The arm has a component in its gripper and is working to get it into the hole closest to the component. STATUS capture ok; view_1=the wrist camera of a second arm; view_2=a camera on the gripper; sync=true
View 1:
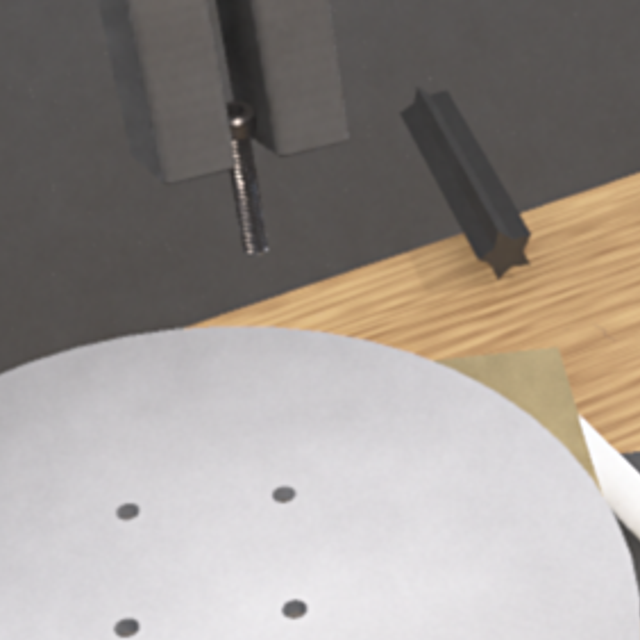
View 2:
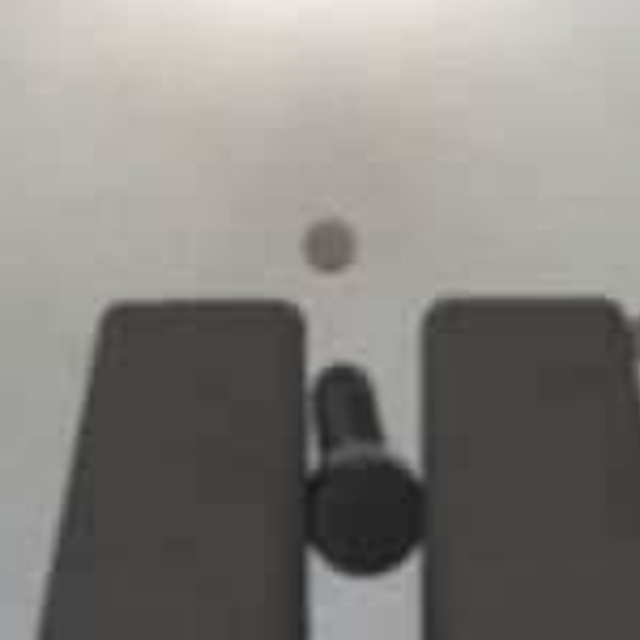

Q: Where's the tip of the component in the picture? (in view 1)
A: [255, 248]
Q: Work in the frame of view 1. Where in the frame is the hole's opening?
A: [283, 494]
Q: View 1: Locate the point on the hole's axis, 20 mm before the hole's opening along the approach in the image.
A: [273, 408]
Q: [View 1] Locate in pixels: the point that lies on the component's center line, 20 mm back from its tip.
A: [236, 132]
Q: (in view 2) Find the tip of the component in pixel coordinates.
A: [341, 394]
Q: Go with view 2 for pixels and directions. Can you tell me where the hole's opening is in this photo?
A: [329, 245]
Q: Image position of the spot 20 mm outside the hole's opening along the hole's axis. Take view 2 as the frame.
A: [332, 301]
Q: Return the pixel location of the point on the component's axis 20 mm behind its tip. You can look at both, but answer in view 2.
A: [361, 497]
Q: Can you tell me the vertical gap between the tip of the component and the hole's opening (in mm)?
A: 53.5 mm
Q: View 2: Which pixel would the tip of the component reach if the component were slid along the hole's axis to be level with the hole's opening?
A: [330, 220]
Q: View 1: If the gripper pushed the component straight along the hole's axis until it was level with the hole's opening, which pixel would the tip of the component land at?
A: [287, 501]
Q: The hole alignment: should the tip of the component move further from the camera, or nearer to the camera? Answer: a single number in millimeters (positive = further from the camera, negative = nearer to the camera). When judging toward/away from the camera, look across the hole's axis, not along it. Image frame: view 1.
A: +2.0
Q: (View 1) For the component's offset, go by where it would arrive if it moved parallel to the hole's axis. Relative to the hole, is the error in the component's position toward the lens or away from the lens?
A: Toward the lens
